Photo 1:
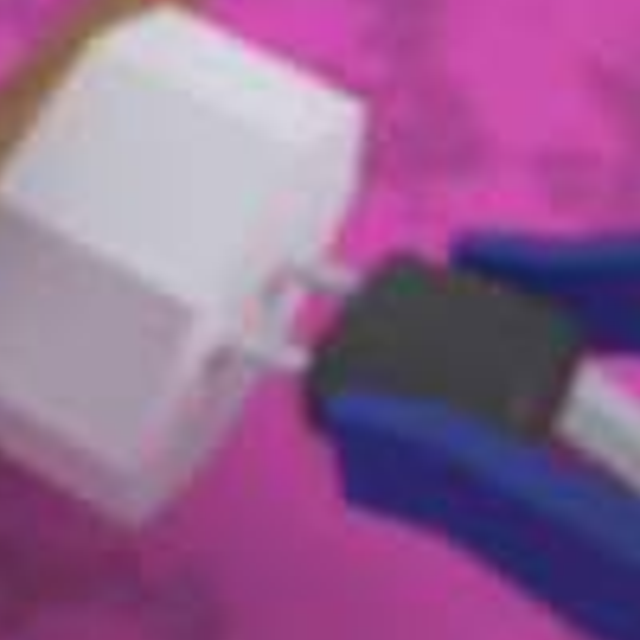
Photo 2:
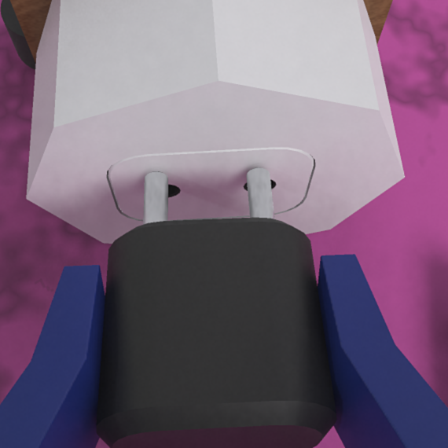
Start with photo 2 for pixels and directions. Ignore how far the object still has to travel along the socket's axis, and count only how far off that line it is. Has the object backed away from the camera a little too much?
No
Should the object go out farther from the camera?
Yes
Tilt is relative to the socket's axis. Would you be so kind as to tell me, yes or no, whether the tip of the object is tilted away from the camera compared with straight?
Yes
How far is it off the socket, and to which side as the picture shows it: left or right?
1 mm to the left
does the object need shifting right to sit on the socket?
yes
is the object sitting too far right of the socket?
no
